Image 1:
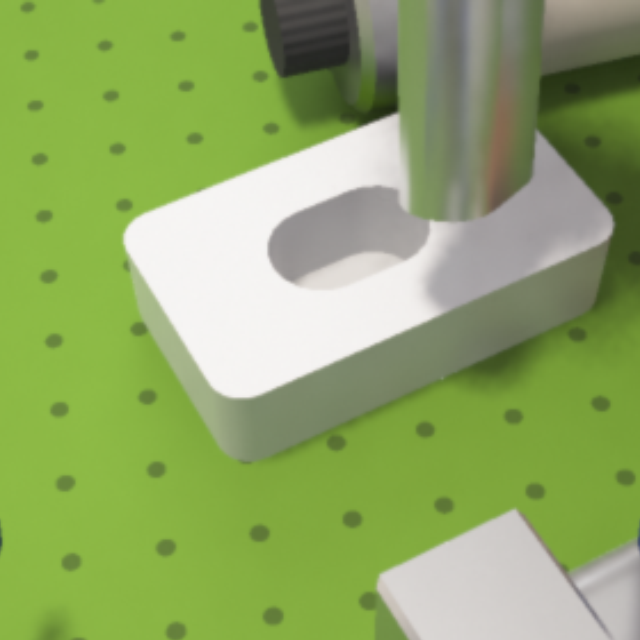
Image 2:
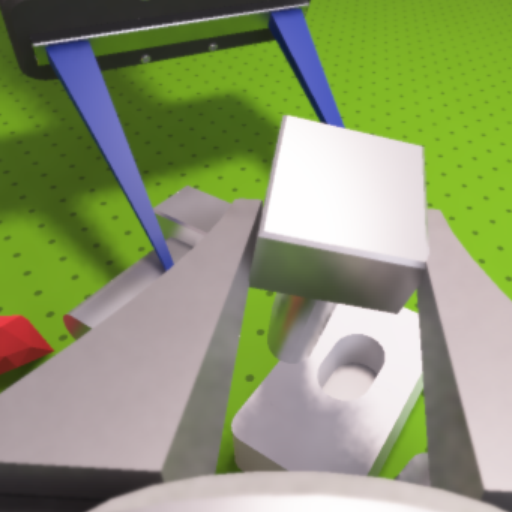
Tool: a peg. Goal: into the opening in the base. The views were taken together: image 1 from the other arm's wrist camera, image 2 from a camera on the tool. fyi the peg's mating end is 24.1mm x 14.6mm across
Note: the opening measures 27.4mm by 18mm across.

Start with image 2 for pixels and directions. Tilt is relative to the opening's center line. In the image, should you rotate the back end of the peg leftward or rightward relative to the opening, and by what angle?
Leftward, 11°
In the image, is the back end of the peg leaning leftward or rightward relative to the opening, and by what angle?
Rightward, 11°
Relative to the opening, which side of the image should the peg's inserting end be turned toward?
Right
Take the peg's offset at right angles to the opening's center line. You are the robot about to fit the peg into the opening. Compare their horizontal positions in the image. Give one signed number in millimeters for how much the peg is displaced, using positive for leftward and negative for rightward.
+19.1 mm
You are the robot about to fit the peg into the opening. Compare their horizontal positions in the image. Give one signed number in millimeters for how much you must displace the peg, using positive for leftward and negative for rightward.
-19.1 mm
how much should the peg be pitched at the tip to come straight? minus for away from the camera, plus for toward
+16°
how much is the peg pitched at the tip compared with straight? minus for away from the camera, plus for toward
-16°
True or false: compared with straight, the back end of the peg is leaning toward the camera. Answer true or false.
true
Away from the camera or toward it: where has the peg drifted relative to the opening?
Toward it
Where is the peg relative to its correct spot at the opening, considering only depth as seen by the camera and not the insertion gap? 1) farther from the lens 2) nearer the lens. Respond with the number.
2
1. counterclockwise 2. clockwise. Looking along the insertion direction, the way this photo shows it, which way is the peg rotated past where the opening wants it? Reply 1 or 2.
1
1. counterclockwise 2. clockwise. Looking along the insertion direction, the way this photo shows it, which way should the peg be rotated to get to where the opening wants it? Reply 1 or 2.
2
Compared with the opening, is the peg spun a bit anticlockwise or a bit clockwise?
anticlockwise
